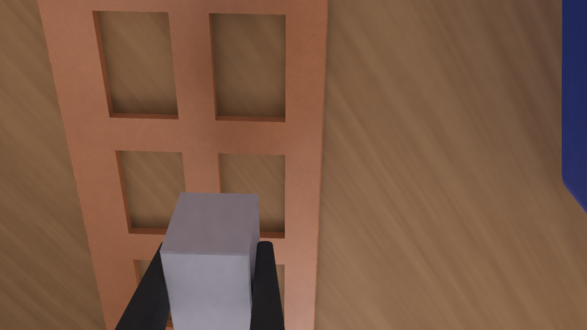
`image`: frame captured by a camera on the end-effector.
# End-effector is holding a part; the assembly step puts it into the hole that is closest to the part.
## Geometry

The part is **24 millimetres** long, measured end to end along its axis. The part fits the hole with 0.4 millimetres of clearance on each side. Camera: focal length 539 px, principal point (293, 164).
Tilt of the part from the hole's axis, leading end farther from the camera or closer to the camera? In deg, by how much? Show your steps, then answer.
Leading end at (223, 237)
20 mm back along its center line: (212, 290)
If it were straight, that would be at (211, 285)
The difference has a component of 4.5 px farther from the camera
At about 3.05 px/mm, that's 4.5 / 3.05 = 1.5 mm
Its rear end leans asin(1.5 / 20) = 4° that way, so its leading end points closer to the camera
Answer: 4 deg closer
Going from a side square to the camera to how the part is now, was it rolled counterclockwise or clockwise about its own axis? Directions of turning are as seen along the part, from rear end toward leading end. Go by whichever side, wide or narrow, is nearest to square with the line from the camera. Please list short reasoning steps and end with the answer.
Across its leading end, its midline runs from (188, 236) to (258, 238)
Square to the camera, that would run from (188, 230) to (257, 244)
So it's rolled about 13° counterclockwise
Answer: counterclockwise
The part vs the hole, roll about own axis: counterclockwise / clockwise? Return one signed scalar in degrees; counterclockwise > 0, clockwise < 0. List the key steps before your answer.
Across its leading end, its midline runs from (188, 236) to (258, 238)
Matched to the hole, that would run from (188, 236) to (258, 238)
So it's rolled about 0°
Answer: 0
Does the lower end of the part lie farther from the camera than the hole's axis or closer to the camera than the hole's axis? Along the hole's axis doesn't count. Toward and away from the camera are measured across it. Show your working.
Leading end at (223, 237), hole at (252, 197)
Gap along the axis ≈ 27.0 mm
Pushed straight in, it lands at (236, 187)
Its miss has a component of 6.2 px closer to the camera
Scale that way ≈ 2.6 px/mm
Offset = 6.2 / 2.6 = 2.4 mm
Answer: closer
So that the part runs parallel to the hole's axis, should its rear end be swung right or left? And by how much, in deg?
1 deg left
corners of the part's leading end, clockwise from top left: (182, 192), (256, 194), (260, 278), (194, 276)
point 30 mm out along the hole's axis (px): (241, 255)
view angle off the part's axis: 42 deg
